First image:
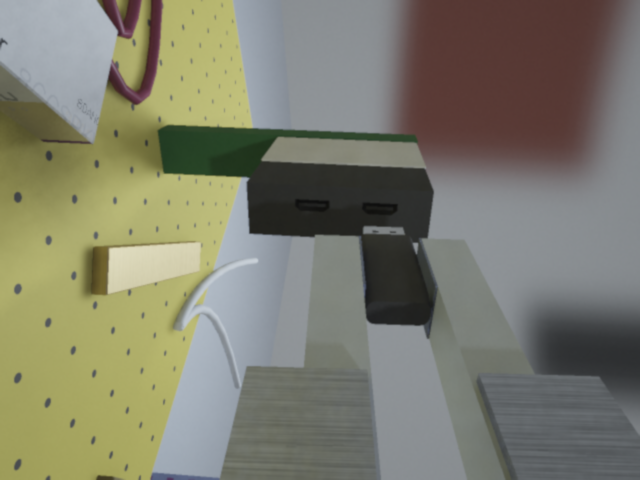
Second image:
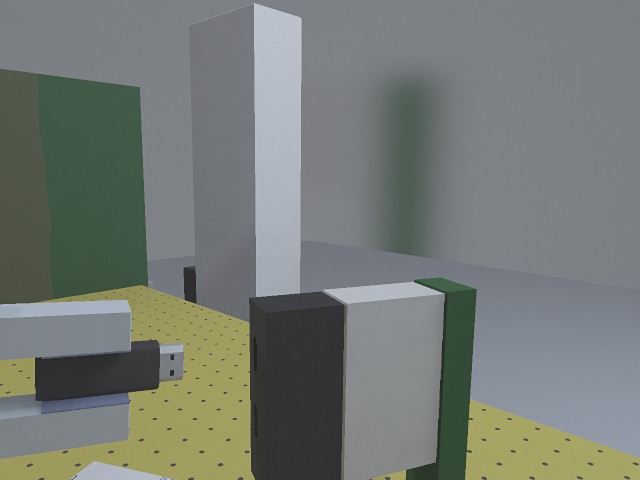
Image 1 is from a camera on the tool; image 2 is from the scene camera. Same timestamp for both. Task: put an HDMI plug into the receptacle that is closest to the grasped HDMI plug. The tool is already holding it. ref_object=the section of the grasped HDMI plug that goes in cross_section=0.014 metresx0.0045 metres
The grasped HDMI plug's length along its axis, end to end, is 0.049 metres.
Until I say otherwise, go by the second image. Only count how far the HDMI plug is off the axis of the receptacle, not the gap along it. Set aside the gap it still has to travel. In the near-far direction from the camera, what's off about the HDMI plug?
It's too far from the camera.
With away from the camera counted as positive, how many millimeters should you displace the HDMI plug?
-2.0 mm
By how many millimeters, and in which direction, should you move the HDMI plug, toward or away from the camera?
2.0 mm toward the camera
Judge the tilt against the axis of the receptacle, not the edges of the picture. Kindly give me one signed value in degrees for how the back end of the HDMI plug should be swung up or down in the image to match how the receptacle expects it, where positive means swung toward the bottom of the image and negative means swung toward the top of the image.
+2°
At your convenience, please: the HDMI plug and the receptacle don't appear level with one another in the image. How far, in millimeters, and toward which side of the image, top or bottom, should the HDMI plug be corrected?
Toward the bottom, 1.0 mm
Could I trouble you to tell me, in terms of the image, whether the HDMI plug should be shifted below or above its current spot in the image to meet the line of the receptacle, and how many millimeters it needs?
Below, 1.0 mm
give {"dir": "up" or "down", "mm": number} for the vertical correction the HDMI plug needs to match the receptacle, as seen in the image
{"dir": "down", "mm": 1.0}
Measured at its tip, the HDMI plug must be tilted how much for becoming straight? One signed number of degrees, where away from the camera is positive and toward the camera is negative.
-2°
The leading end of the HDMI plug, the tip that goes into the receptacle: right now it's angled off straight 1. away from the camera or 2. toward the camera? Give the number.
1
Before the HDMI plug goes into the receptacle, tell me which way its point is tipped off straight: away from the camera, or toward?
Away
